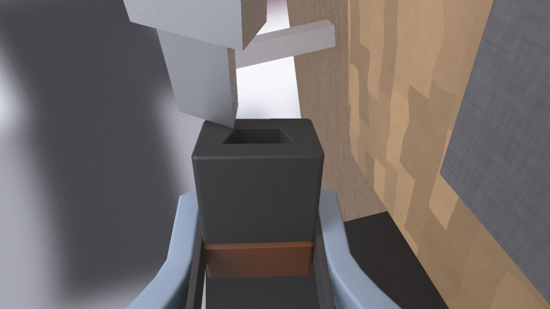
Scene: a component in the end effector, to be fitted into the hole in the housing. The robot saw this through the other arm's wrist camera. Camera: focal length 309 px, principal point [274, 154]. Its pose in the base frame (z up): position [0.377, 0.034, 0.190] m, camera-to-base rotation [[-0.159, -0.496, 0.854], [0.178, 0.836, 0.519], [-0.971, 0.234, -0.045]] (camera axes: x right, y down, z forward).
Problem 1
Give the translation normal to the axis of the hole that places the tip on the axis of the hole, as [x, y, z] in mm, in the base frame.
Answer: [-8.6, 1.8, -9.0]

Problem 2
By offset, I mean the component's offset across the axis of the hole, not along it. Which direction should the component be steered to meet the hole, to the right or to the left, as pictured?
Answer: It should be steered to the right.

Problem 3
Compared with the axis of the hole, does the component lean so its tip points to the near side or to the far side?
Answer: Far side

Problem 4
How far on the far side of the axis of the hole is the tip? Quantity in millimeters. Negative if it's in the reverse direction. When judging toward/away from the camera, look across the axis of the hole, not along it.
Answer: 8

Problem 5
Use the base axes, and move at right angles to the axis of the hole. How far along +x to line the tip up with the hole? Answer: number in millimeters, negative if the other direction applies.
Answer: -9

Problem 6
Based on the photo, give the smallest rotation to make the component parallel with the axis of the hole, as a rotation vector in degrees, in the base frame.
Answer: [2, -4, 21]

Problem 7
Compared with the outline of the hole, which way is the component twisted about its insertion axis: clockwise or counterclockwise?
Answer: It's twisted clockwise.

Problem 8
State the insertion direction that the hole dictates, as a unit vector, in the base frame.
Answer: [0.00, 0.98, 0.19]
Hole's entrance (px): [258, 135]
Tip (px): [213, 110]
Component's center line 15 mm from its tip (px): [204, 51]
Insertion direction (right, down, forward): [-0.01, 0.87, 0.50]
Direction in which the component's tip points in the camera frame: [-0.04, 0.62, 0.78]
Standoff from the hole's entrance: 2 mm
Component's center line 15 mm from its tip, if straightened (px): [206, 40]
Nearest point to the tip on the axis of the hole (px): [258, 124]
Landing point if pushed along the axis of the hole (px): [214, 120]
